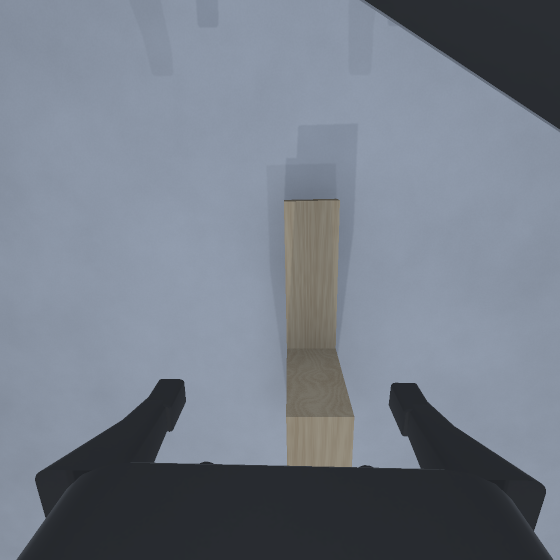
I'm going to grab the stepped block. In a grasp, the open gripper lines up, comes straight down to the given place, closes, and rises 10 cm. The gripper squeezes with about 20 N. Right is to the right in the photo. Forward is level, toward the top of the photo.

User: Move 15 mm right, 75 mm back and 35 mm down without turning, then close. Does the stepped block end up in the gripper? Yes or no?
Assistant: Yes

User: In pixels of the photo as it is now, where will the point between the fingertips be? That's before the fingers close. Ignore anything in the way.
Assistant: (313, 470)
